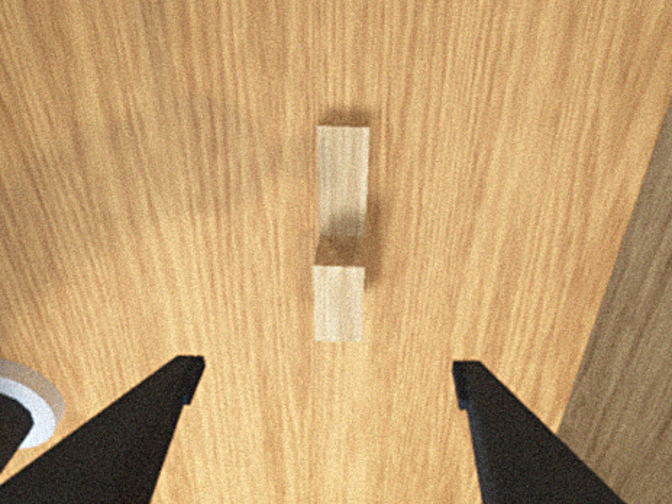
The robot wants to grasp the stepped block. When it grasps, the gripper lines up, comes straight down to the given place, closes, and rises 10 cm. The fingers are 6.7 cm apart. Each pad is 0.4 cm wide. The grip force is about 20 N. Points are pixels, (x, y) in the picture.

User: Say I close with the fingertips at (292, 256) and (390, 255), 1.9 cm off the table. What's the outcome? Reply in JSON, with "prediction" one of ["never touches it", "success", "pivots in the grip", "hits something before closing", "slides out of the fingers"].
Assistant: {"prediction": "success"}
